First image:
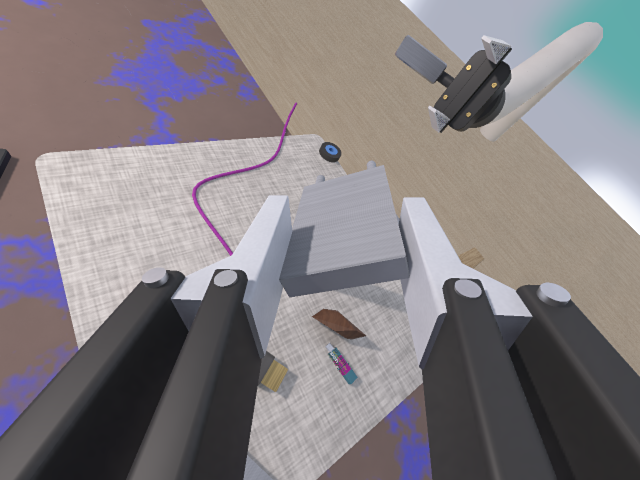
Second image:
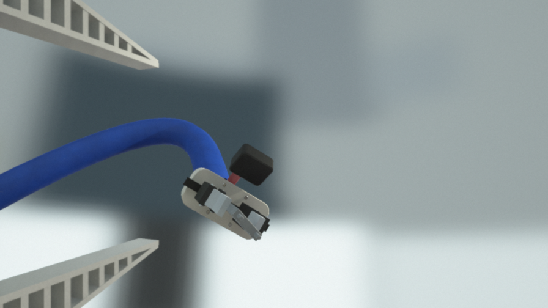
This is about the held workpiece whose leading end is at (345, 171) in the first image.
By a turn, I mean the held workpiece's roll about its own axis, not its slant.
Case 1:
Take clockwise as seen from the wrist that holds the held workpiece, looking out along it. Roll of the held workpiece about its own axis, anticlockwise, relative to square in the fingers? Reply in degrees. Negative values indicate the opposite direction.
17
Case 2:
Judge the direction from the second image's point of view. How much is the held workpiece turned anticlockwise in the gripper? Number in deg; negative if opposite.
-17
